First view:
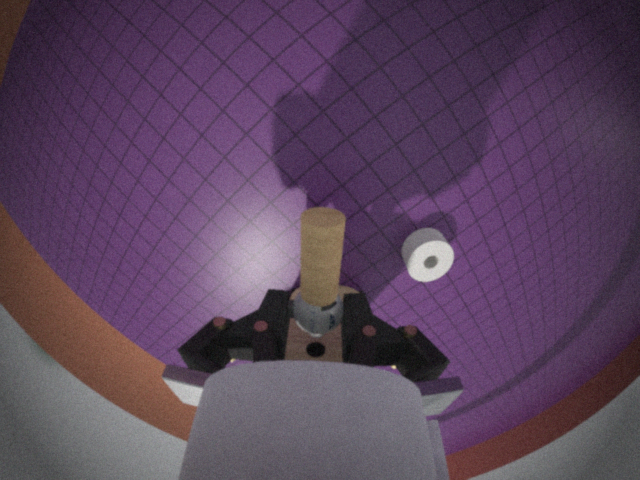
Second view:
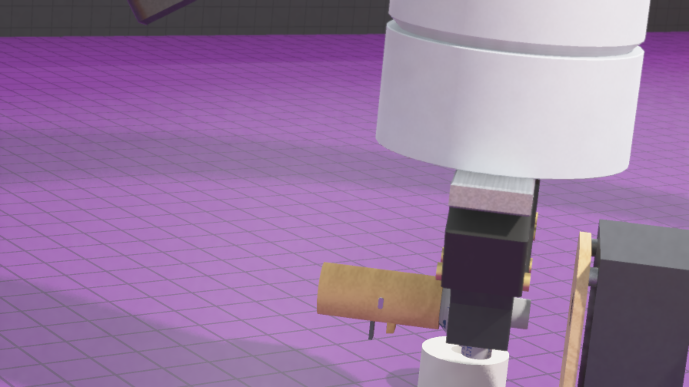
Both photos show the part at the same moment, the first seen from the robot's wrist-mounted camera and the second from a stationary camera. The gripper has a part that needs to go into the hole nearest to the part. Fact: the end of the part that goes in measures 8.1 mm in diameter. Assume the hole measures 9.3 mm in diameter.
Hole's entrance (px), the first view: (315, 349)
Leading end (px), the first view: (316, 331)
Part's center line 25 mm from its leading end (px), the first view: (319, 290)
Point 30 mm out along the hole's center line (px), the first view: (318, 306)
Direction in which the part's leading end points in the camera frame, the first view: [-0.04, 0.85, 0.52]
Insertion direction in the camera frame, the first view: [-0.04, 0.85, 0.52]
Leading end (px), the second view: (529, 314)
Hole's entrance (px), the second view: (571, 309)
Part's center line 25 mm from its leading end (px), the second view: (436, 302)
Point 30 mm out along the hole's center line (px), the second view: (458, 295)
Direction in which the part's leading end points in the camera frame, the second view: [0.99, 0.12, -0.11]
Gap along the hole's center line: 10.8 mm
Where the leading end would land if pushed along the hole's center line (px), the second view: (570, 319)
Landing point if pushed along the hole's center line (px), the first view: (316, 344)
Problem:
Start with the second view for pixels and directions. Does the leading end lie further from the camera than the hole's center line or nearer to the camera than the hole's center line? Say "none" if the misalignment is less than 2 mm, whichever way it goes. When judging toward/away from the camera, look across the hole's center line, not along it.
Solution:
none
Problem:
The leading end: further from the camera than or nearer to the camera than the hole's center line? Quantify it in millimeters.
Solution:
0.9 mm further
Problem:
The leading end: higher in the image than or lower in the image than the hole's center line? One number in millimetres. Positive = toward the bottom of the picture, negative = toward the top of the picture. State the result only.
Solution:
+2.7
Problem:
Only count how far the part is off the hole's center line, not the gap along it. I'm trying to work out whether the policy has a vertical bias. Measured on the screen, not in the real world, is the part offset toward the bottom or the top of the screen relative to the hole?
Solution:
Bottom
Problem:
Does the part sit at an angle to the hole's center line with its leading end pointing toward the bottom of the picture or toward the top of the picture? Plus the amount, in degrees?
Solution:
0 degrees
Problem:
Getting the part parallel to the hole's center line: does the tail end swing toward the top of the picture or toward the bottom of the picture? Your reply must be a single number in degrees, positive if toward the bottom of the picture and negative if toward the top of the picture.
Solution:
0
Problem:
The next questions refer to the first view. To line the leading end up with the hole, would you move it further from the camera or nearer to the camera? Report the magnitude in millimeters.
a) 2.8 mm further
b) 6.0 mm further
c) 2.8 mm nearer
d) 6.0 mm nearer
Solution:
c
